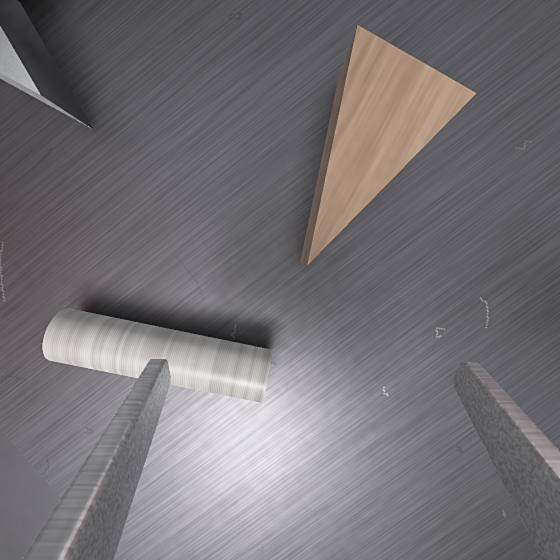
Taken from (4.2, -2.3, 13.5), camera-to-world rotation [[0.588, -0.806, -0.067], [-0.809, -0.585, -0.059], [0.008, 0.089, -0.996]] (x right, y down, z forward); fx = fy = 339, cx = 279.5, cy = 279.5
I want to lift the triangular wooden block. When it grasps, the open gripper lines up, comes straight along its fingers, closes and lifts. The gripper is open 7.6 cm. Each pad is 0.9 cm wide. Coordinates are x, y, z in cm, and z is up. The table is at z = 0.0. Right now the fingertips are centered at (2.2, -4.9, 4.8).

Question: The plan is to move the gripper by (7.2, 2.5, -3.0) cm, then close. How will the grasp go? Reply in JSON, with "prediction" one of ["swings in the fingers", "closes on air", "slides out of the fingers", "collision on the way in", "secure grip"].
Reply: {"prediction": "secure grip"}
